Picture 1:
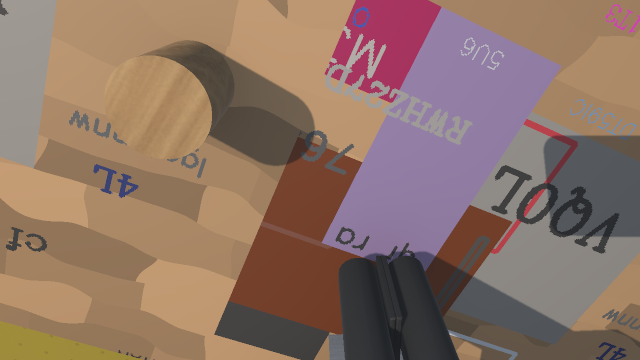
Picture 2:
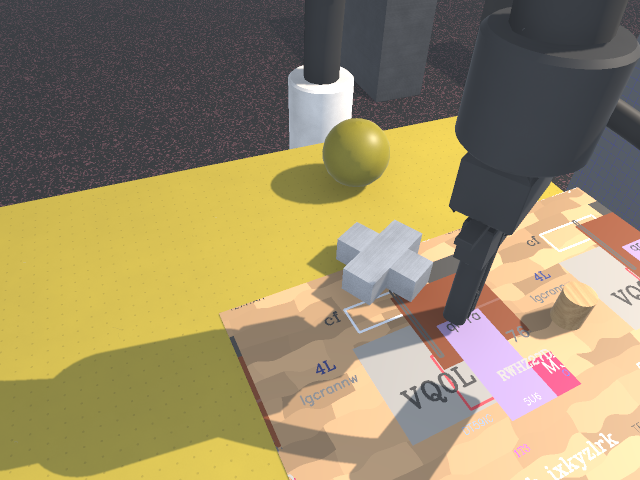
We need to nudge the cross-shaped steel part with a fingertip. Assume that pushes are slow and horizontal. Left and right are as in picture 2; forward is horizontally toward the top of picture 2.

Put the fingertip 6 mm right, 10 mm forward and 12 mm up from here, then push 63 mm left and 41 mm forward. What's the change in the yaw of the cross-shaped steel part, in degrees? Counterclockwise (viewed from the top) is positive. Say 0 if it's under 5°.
0
